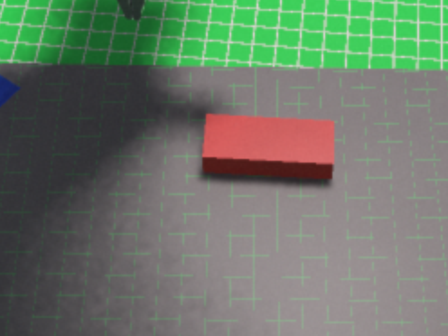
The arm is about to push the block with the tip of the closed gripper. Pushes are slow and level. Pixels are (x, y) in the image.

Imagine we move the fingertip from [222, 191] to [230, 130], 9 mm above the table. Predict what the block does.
It slides, and turns clockwise by about 30° (seen from above).
